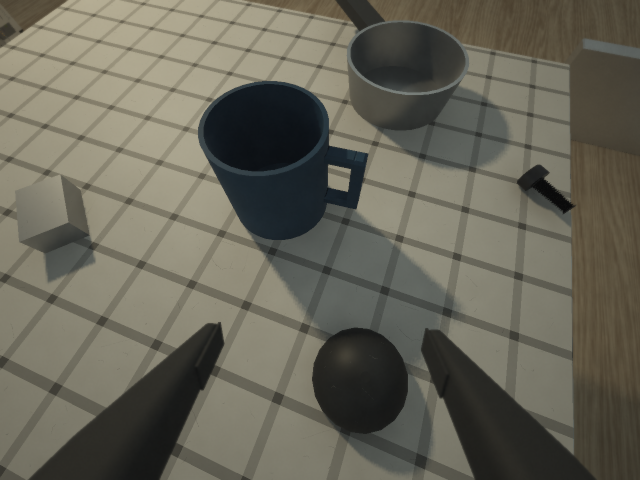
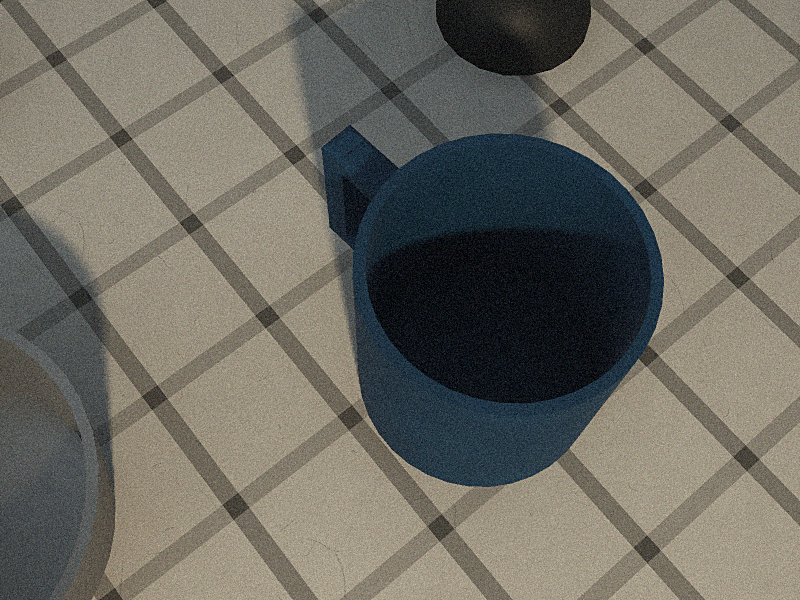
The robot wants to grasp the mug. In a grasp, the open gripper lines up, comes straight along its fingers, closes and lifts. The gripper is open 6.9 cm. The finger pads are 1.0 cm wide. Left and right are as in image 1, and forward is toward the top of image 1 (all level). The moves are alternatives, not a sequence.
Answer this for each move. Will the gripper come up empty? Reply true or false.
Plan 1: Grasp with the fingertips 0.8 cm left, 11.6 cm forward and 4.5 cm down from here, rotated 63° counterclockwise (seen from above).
false
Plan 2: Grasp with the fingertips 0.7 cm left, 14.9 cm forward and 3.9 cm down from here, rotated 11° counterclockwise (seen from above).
false
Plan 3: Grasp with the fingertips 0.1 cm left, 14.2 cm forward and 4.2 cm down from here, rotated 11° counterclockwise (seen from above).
false
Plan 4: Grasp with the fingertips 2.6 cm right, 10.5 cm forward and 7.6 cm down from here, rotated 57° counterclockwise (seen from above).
true
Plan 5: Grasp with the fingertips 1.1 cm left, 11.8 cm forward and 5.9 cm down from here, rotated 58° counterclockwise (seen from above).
false
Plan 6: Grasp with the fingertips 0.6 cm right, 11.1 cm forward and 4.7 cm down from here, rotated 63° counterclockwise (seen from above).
false
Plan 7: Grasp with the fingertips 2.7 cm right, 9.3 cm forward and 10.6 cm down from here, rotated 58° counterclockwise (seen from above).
true
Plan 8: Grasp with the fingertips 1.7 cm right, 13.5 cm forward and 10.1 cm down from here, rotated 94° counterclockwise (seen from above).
false
